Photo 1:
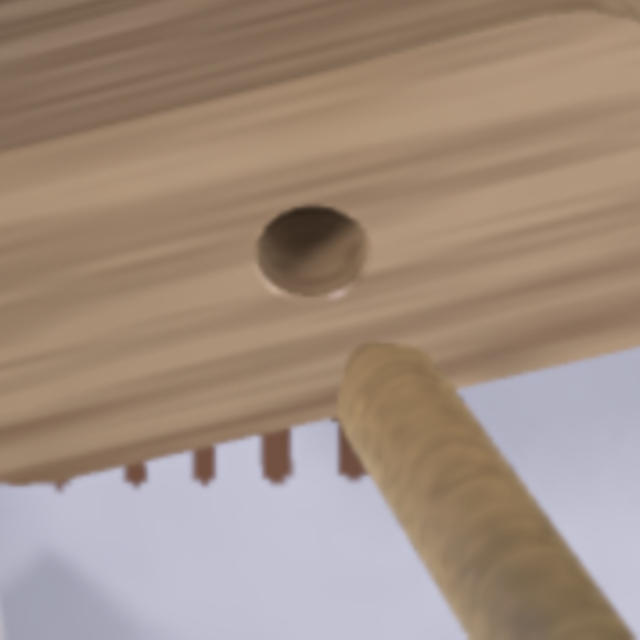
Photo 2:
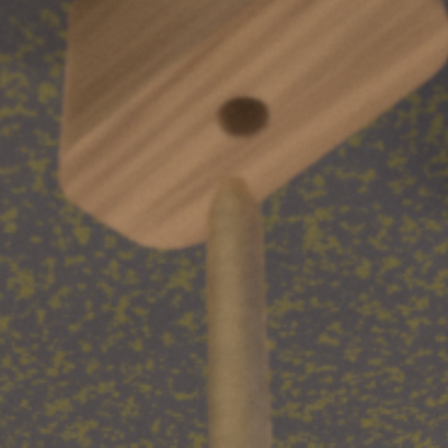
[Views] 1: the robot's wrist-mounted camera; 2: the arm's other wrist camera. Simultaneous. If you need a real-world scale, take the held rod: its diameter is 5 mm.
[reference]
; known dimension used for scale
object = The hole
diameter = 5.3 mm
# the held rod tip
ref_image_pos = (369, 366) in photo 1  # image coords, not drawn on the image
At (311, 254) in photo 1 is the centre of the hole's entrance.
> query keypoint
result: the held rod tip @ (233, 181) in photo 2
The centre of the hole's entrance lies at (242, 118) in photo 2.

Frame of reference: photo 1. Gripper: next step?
Swing the held rod's tail end 14 degrees to the left and 14 degrees further from the camera, pivoting on its tip. Shift the held rod 1.8 mm to the left. Then guide it straight in.
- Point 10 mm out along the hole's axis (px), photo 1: (335, 417)
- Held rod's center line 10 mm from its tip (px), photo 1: (453, 492)
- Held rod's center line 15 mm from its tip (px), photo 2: (237, 353)
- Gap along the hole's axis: 7.2 mm
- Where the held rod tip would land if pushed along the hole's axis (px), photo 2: (226, 125)
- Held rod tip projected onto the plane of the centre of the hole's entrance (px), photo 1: (350, 253)
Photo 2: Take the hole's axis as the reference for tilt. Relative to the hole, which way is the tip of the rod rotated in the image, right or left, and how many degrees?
Right, 5 degrees
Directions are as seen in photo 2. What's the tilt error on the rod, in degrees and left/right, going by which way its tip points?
5° right
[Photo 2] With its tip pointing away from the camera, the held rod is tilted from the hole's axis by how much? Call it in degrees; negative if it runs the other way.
-19
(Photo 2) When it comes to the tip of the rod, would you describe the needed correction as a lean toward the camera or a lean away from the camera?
Away
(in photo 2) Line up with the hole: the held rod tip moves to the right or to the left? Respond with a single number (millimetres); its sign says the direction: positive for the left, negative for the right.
-1.7
